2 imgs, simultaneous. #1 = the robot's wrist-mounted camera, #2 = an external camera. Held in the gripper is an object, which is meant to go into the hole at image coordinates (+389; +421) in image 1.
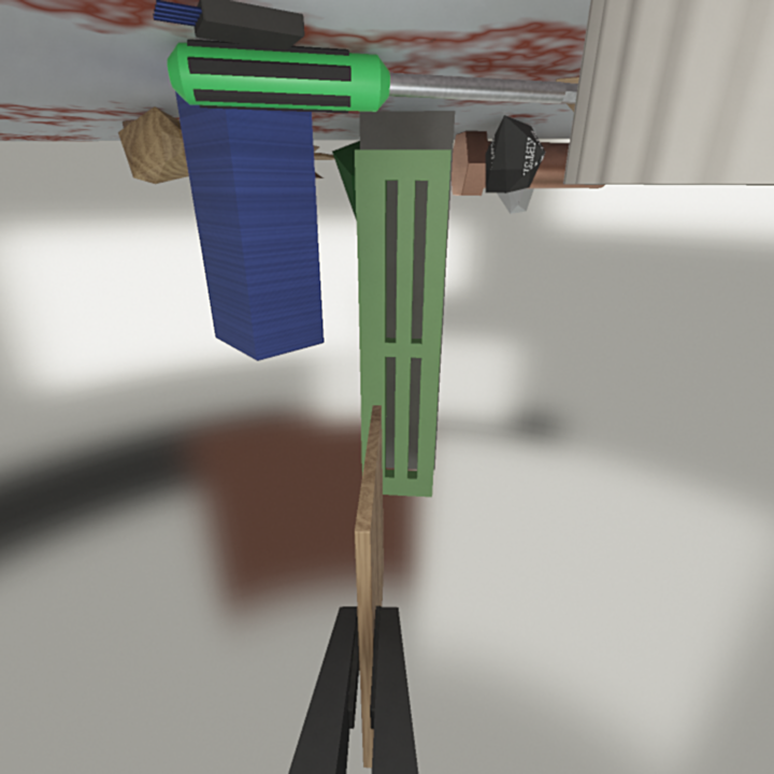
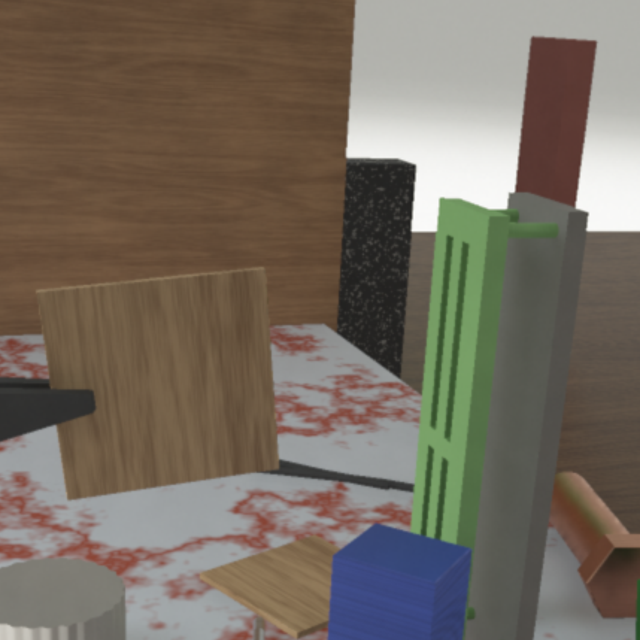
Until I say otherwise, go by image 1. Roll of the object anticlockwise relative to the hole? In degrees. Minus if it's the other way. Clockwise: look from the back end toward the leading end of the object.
1
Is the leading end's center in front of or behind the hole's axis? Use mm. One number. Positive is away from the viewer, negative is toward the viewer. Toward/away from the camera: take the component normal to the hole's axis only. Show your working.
Image 1: leading end at (378, 490), hole at (389, 421)
Image 2: leading end at (271, 370), hole at (455, 344)
Let g be the gap along the axis, d the offset away from image 1's camera, and s the offset to the right in image 1
s ≈ 0.3 mm
In image 1 it looks 25.8 mm out along the axis: 0.49 g + 0.87 d = 25.8
In image 2 it looks 59.5 mm out along the axis: 0.9 g - 0.18 d + 0.39 s = 59.5
Solving: g = 64.6 mm, d = -6.7 mm
Final answer: -6.7
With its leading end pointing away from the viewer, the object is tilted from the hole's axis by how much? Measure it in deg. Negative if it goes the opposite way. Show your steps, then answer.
If it were straight, the object would be seen about 38° from end-on
It's seen about 32° from end-on
Its back end leans 38 - 32 = 6° toward the viewer, so its leading end points away from the viewer
Final answer: 6
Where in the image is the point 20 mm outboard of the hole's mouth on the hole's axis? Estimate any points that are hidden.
(386, 442)
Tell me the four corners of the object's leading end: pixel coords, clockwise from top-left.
(372, 404), (381, 404), (383, 566), (375, 566)
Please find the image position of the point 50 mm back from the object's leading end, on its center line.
(371, 595)
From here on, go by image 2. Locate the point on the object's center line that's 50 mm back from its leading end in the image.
(114, 390)
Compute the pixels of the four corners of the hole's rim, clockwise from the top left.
(462, 241), (468, 244), (449, 442), (443, 437)
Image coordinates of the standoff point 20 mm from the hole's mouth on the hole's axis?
(401, 346)
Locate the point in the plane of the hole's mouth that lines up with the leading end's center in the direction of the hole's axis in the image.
(452, 362)
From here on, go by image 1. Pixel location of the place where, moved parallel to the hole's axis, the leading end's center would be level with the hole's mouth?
(392, 409)
